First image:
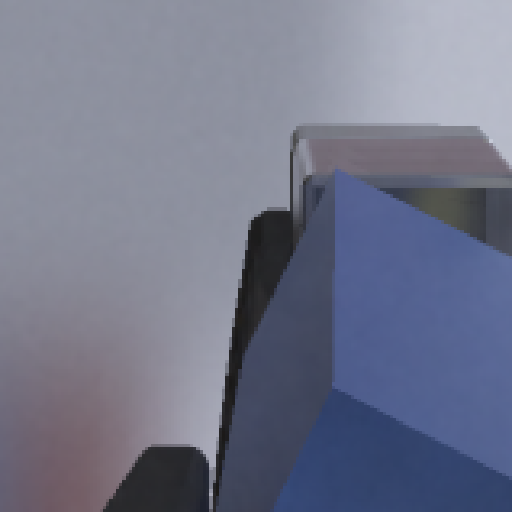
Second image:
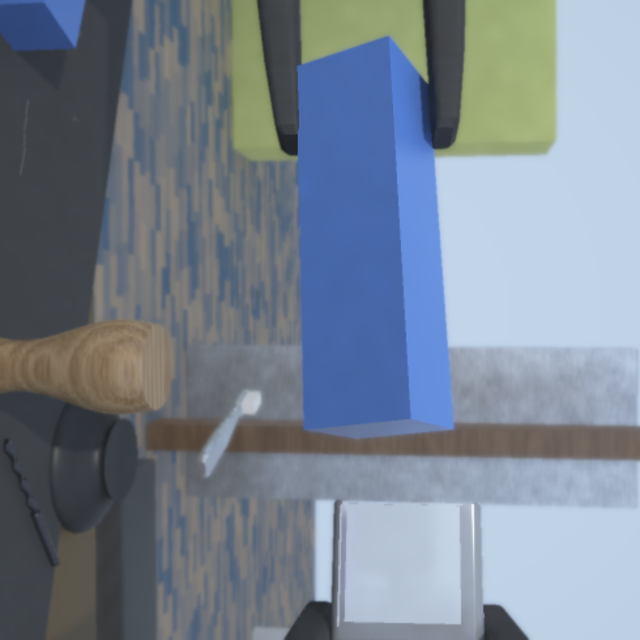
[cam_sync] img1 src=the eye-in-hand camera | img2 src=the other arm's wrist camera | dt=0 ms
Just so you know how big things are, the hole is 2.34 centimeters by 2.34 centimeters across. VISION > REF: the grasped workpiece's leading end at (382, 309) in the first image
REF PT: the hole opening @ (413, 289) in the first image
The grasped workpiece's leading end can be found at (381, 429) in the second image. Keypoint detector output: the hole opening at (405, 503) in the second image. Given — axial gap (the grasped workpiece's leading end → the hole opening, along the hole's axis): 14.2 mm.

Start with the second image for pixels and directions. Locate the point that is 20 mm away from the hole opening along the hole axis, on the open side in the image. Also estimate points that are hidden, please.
(405, 400)
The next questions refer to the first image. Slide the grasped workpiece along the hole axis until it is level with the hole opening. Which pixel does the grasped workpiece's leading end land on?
(372, 278)
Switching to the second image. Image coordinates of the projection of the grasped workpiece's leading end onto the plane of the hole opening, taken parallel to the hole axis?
(380, 502)
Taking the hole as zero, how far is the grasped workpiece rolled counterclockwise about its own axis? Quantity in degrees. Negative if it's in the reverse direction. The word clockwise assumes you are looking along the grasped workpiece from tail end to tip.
-26
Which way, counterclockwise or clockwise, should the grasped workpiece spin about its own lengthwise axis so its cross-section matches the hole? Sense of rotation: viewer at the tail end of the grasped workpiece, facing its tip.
counterclockwise
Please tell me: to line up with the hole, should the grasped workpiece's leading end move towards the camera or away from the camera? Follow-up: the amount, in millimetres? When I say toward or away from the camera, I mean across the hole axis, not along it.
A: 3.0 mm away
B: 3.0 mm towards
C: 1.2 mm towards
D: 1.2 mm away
C
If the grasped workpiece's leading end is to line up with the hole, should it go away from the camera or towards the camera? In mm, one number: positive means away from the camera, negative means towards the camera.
-1.2
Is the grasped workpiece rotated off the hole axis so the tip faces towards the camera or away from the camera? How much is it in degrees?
0°
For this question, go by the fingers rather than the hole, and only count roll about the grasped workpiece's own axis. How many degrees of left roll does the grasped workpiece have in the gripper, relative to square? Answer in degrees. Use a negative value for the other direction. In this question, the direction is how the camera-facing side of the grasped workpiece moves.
26
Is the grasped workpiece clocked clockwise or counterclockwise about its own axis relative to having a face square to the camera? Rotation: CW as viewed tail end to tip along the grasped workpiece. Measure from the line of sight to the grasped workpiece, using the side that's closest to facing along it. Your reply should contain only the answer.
clockwise
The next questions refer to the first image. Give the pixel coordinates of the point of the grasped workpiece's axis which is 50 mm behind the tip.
(395, 465)
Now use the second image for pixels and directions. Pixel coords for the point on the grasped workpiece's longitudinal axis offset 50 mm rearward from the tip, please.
(370, 198)
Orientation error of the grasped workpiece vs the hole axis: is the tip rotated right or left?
right
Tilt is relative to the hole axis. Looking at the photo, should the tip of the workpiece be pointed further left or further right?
It should be pointed further left.
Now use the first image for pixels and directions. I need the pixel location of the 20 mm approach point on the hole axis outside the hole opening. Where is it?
(431, 336)
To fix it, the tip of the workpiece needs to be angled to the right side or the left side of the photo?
It needs to be angled to the left side.
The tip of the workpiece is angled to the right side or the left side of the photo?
It is angled to the right side.
